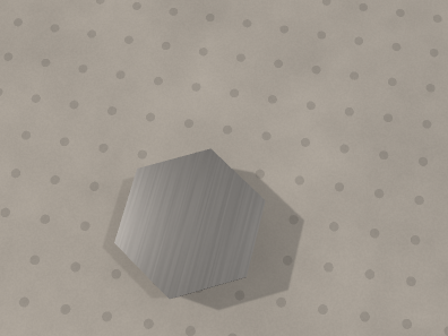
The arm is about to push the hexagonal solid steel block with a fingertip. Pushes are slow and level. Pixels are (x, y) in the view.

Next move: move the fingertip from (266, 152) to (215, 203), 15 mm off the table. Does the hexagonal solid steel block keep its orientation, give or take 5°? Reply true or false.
true
